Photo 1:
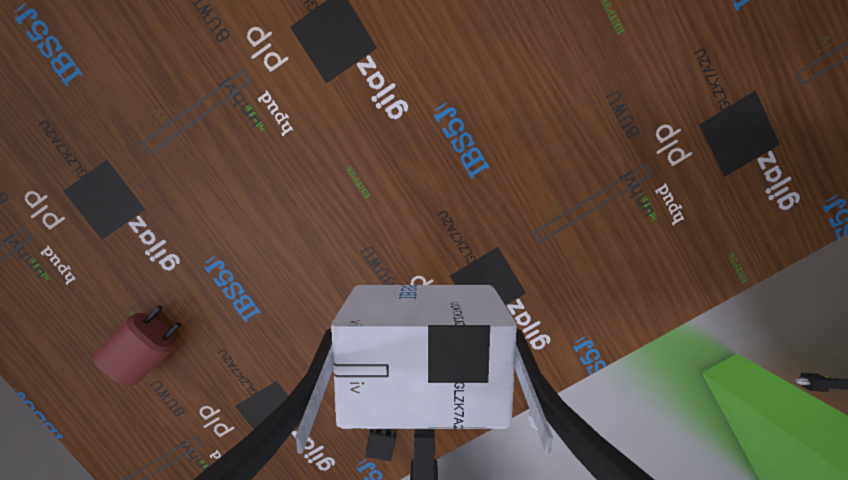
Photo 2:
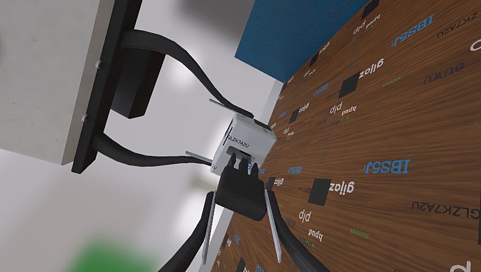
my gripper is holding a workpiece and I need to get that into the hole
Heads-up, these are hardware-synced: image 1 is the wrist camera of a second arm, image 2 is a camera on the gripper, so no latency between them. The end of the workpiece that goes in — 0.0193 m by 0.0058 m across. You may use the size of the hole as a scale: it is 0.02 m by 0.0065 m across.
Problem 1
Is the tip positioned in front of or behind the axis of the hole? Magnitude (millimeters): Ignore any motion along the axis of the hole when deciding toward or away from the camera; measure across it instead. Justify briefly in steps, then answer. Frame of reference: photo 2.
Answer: Photo 2: tip at (243, 161), hole at (240, 155)
Photo 1: tip at (424, 417), hole at (424, 397)
Let g be the gap along the axis, d the offset away from photo 2's camera, and s the offset to the right in photo 2
s ≈ 1.6 mm
In photo 2 it looks 4.2 mm out along the axis: 0.41 g + 0.91 d - 0.01 s = 4.2
In photo 1 it looks 5.5 mm out along the axis: 0.82 g - 0.27 d - 0.5 s = 5.5
Solving: g = 8.0 mm, d = 1.0 mm
So: behind, 1.0 mm
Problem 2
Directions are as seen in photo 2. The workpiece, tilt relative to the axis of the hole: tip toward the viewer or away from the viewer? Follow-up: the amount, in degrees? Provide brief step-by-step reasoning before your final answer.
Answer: Tip at (243, 161)
30 mm back along its center line: (241, 187)
If it were straight, that would be at (244, 188)
The difference has a component of 0.7 px toward the viewer
At about 1.7 px/mm, that's 0.7 / 1.7 = 0.4 mm
Its back end leans asin(0.4 / 30) = 1° that way, so its tip points away from the viewer
So: away, 1 degree
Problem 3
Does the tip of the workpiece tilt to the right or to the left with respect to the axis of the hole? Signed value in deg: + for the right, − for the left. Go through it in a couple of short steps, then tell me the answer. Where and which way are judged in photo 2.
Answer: Tip at (243, 161)
30 mm back along its center line: (241, 187)
If it were straight, that would be at (244, 188)
The difference has a component of 2.7 px to the left
At about 1.98 px/mm, that's 2.7 / 1.98 = 1.4 mm
Its back end leans asin(1.4 / 30) = 3° that way, so its tip points to the right
So: 3
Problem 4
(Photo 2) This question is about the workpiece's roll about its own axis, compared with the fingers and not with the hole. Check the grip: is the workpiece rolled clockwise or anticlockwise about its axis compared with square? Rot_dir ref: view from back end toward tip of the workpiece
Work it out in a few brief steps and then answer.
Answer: Across its tip, its midline runs from (231, 156) to (255, 167)
Square in the fingers, that would run from (230, 161) to (256, 161)
So it's rolled about 27° clockwise
So: clockwise
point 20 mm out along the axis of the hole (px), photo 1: (424, 458)
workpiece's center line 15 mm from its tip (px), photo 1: (424, 463)
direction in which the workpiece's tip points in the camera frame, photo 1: [0.01, -0.99, -0.13]
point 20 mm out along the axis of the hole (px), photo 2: (241, 169)
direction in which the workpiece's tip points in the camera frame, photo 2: [0.04, -0.31, 0.95]
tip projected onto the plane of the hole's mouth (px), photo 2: (243, 156)
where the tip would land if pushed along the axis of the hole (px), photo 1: (424, 393)
